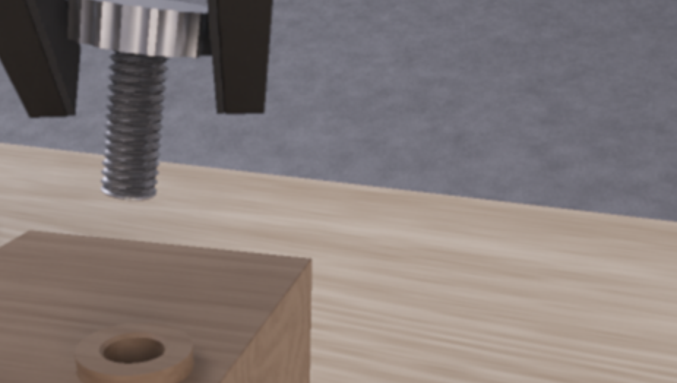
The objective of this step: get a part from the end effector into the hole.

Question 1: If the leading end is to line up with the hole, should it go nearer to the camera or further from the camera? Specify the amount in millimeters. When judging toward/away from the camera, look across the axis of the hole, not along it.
6 mm nearer

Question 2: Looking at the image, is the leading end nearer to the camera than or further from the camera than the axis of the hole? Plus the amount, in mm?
6 mm further

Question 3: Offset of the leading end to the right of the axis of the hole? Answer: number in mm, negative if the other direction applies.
1

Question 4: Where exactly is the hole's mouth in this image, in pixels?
[134, 347]

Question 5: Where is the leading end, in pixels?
[128, 193]

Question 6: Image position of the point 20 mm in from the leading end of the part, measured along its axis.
[137, 75]

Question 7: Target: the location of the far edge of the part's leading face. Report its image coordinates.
[127, 185]

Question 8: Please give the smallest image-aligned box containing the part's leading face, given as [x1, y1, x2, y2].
[100, 185, 156, 201]

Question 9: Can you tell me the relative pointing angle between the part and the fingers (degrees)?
45

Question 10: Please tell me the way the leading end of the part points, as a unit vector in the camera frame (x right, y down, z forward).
[-0.13, 0.91, 0.40]

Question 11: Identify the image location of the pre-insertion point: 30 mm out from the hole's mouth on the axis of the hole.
[121, 186]

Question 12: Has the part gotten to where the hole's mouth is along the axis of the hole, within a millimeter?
No

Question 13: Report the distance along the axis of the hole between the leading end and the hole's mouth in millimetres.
27 mm

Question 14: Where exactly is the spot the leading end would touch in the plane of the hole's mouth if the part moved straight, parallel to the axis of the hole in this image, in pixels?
[138, 334]

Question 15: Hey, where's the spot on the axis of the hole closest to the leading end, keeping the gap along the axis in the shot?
[122, 202]
